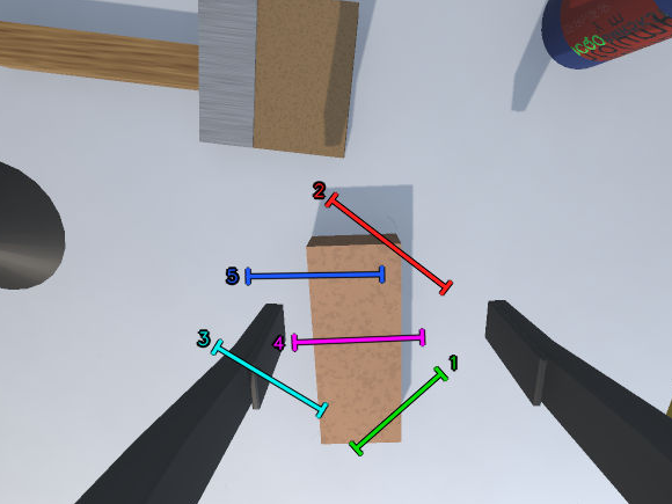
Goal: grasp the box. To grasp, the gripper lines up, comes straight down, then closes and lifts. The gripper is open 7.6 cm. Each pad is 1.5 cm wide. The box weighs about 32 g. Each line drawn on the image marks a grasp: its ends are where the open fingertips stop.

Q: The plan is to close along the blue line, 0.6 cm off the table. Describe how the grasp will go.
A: A finger hits the box on the way in.
